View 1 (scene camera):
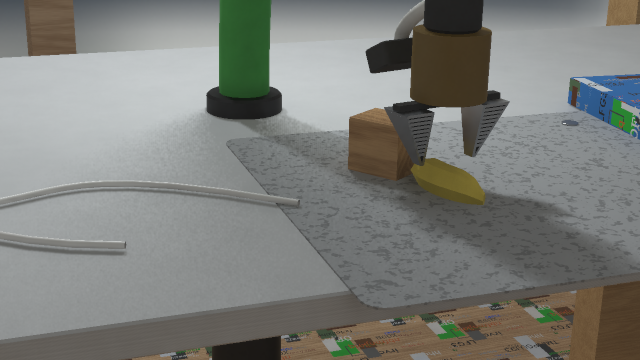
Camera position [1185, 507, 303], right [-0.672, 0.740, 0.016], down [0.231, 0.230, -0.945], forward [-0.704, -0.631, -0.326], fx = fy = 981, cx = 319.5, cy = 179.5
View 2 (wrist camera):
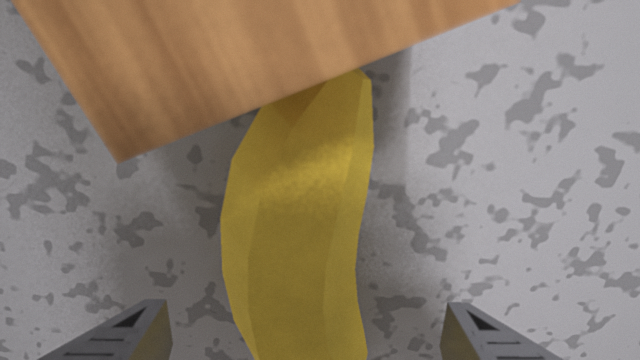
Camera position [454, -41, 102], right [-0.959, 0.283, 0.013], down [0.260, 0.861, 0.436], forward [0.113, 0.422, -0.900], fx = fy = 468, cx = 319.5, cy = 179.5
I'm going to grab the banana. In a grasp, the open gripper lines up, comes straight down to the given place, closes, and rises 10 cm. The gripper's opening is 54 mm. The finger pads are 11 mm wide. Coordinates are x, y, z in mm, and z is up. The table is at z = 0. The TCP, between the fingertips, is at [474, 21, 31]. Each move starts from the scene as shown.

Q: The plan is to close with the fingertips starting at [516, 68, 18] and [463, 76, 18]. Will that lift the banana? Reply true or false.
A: false

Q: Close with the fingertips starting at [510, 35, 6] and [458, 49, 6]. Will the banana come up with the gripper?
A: Yes

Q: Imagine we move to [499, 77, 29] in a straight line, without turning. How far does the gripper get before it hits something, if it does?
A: All the way
